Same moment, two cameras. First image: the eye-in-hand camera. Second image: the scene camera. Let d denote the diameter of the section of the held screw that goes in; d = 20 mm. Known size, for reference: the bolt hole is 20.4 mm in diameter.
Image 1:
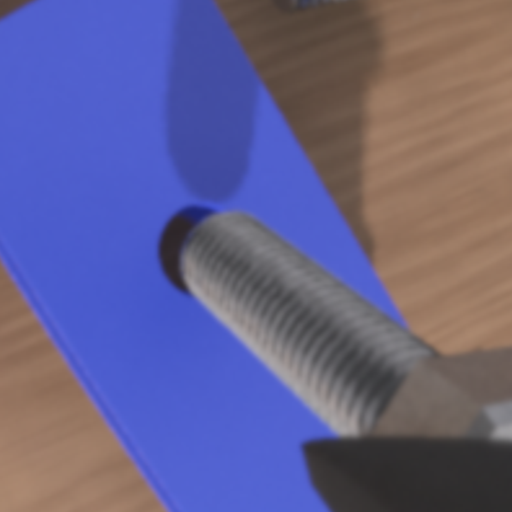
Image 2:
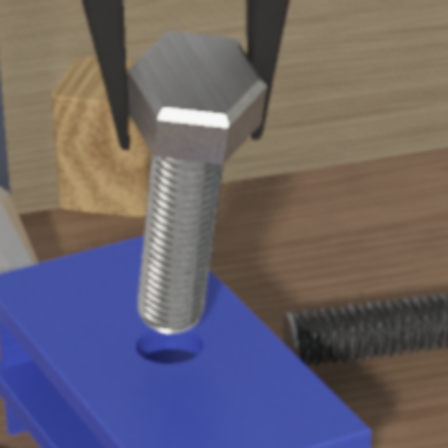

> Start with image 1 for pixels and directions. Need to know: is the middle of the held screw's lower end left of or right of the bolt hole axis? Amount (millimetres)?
0.8 mm right
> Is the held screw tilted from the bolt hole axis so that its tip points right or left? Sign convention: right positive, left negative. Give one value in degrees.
-8
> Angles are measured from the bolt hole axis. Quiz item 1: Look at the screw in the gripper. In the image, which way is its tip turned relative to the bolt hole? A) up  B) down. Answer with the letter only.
A
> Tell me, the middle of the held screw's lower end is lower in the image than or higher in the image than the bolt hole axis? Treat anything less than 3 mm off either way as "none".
none
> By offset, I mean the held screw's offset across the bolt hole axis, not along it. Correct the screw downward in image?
No
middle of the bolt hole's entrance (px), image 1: (204, 250)
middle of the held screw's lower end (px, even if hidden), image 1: (224, 255)
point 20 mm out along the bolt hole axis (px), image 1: (229, 248)
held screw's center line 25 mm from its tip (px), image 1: (277, 300)
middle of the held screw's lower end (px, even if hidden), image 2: (170, 308)
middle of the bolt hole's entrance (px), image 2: (169, 345)
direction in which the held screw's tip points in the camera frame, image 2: [-0.09, 0.53, 0.84]
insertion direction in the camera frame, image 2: [0.02, 0.80, 0.60]
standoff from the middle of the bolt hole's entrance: 13.6 mm
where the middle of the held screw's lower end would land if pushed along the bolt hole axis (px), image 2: (171, 347)
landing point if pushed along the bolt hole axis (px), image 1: (208, 256)
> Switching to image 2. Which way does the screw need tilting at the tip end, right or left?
Right
